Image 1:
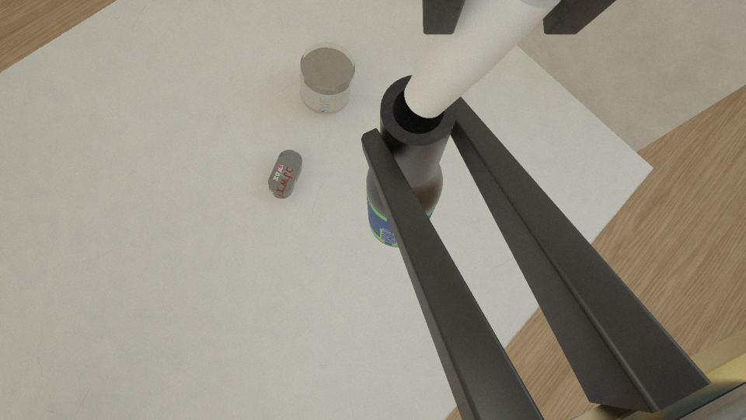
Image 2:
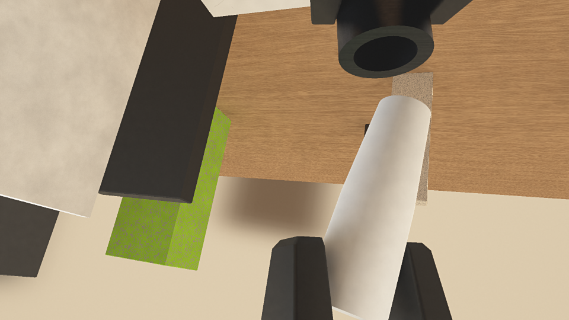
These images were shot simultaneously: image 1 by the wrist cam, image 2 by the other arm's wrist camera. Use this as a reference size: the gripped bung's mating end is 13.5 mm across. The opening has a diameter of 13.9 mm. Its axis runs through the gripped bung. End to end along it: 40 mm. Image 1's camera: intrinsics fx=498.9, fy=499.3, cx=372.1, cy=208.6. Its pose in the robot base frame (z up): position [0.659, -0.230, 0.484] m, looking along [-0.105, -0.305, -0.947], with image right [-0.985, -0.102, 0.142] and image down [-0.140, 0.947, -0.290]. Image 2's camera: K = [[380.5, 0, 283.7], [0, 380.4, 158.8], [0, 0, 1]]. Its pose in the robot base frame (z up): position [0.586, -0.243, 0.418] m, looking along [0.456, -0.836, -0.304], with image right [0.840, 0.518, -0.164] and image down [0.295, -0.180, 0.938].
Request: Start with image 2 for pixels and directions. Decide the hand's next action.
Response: Tilt the gripped bung's tail end 18.8° right and 9.3° away from the camera, pivoting on its leading end. Move the gripped bung 2.7 mm left and 3.0 mm away from the camera. Then guide it straight in.
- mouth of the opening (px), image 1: (418,109)
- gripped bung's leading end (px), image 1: (424,98)
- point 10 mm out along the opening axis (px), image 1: (421,92)
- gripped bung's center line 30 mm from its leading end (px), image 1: (494,13)
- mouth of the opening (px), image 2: (384,55)
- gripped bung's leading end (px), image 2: (404,110)
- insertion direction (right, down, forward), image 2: [0.00, -0.95, 0.30]
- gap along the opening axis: 15.3 mm
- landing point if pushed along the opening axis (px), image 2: (397,45)
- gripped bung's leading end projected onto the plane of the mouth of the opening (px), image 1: (419,123)

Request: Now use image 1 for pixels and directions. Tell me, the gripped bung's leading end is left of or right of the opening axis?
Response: right

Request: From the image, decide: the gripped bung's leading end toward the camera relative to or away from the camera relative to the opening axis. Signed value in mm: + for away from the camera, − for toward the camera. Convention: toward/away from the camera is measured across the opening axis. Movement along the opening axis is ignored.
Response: -4.0

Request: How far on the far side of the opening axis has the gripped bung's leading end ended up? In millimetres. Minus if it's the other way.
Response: -4.0
